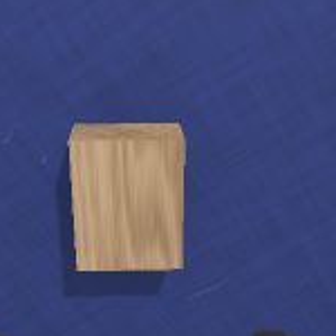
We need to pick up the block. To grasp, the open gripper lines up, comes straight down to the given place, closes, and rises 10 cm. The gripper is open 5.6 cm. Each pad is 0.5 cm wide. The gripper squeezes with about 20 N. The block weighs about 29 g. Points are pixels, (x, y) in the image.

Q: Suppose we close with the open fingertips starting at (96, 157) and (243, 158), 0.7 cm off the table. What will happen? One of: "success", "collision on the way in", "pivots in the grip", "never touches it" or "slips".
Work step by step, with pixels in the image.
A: Way in: a finger hits the block at (93, 163).
Answer: collision on the way in
